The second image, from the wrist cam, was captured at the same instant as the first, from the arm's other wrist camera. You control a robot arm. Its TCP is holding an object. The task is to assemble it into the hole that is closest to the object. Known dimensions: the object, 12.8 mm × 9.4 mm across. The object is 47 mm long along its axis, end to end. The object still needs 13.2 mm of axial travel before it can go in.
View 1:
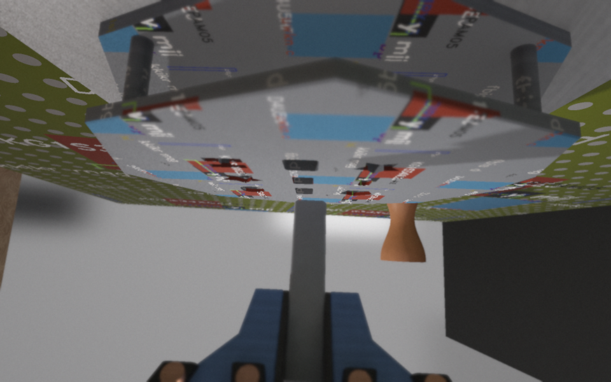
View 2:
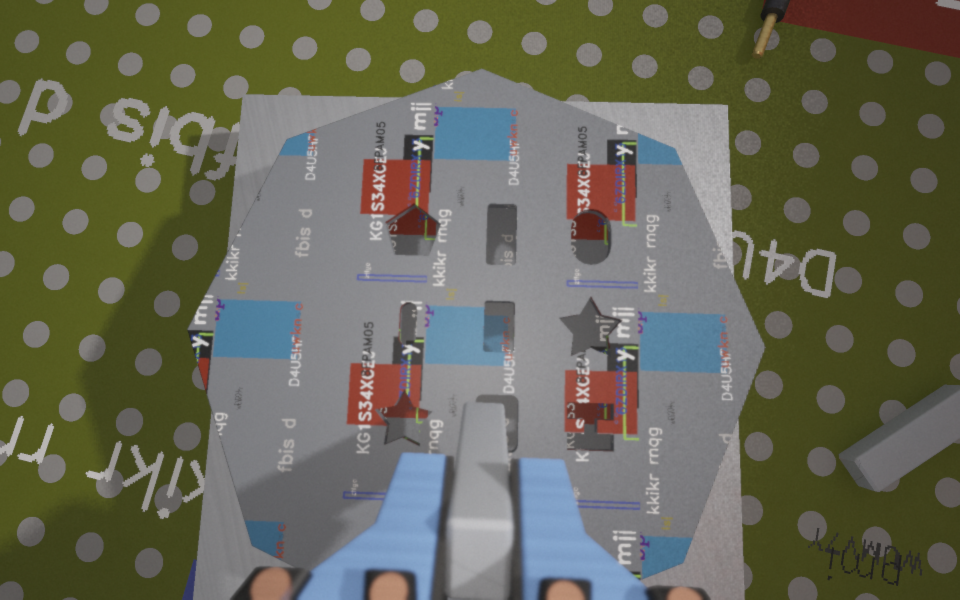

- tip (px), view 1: (310, 207)

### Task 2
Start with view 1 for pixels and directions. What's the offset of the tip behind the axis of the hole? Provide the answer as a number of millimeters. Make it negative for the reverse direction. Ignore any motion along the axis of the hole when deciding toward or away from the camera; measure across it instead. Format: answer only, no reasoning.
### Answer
0.3

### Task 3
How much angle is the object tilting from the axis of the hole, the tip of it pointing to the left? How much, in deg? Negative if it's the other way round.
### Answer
-0.5
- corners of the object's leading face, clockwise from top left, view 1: (297, 199), (323, 200), (321, 214), (298, 213)

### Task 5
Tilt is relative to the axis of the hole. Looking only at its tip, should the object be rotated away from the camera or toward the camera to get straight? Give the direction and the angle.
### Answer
Toward the camera, 17.1°
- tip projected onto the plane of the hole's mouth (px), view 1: (311, 166)
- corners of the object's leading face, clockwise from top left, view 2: (467, 404), (500, 405), (498, 450), (465, 448)
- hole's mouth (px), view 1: (301, 165)
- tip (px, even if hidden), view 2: (482, 427)
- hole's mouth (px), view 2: (496, 423)
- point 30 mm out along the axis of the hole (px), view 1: (296, 262)
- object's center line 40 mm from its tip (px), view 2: (479, 533)
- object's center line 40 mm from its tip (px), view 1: (304, 351)
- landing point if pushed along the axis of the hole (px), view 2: (483, 421)
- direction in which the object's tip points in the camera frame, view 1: [0.05, -0.89, 0.45]
